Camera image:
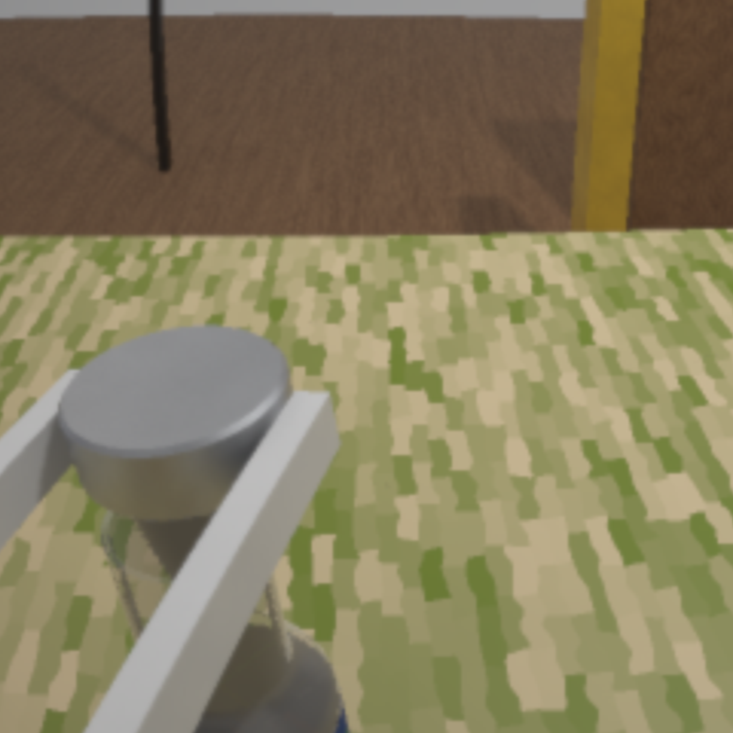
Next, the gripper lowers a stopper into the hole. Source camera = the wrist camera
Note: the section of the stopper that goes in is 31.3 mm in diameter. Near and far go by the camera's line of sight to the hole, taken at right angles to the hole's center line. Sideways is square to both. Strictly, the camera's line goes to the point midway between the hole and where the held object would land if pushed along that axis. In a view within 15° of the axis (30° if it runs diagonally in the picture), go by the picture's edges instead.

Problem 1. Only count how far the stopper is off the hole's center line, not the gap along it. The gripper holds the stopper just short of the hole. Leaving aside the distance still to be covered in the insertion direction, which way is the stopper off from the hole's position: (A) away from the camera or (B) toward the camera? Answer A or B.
B
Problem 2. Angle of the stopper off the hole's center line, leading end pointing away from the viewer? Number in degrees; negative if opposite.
-3
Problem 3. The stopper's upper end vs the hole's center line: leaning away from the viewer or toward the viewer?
away
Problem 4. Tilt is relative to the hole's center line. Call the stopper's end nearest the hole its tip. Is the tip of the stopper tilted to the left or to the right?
The tip is tilted to the right.
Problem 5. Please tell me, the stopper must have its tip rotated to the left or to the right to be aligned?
To the left.
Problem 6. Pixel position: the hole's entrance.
(181, 524)
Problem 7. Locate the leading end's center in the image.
(223, 554)
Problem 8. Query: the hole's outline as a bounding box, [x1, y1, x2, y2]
[107, 477, 255, 577]
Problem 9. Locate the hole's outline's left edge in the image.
(108, 536)
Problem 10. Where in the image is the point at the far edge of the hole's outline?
(171, 478)
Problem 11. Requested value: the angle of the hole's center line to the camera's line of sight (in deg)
50
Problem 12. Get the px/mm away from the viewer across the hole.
3.1
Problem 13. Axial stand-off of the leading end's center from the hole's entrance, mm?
1.4 mm
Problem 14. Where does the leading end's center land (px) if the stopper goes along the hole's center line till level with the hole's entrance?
(224, 559)
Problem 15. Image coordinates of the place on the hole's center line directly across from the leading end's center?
(179, 519)
